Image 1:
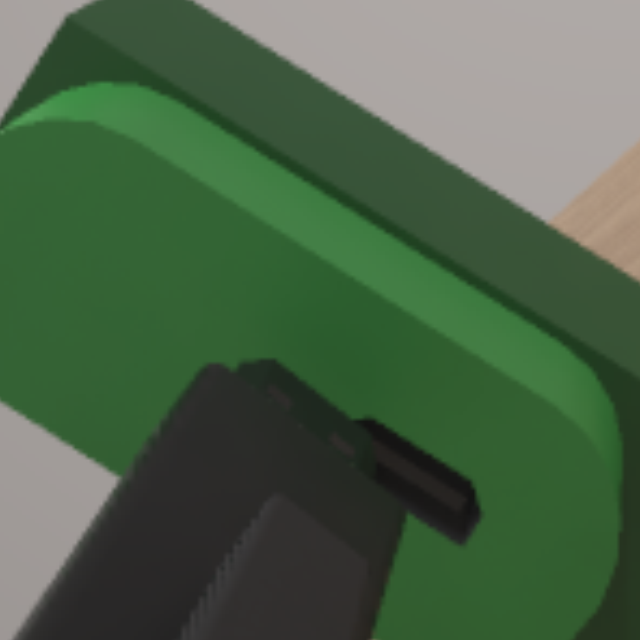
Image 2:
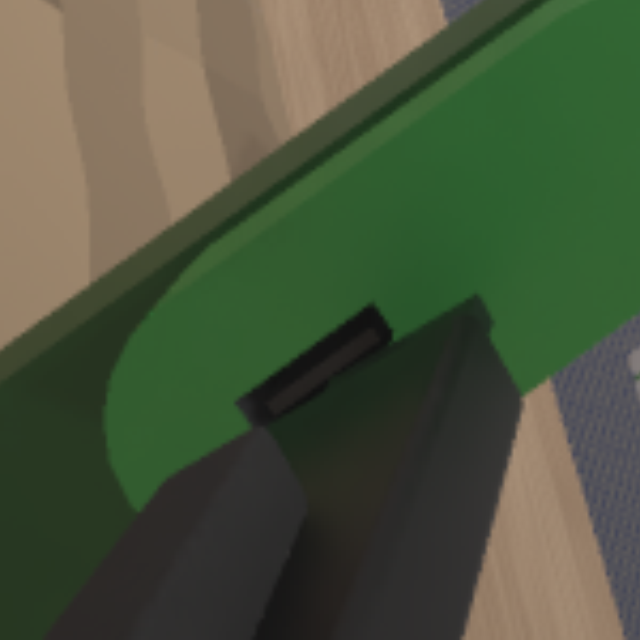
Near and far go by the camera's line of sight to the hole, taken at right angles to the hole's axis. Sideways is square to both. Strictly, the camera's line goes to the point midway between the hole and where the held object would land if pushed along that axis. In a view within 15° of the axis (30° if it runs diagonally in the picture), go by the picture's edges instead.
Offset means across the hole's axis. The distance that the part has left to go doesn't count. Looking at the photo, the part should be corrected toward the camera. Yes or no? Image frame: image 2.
No
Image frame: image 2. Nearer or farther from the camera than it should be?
nearer
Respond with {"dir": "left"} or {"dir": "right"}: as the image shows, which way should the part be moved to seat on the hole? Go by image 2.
{"dir": "left"}
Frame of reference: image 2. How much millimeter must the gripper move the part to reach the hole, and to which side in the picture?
6.8 mm to the left
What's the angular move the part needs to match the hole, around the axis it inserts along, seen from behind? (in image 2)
6 degrees counterclockwise
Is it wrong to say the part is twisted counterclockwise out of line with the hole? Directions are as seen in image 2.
Yes
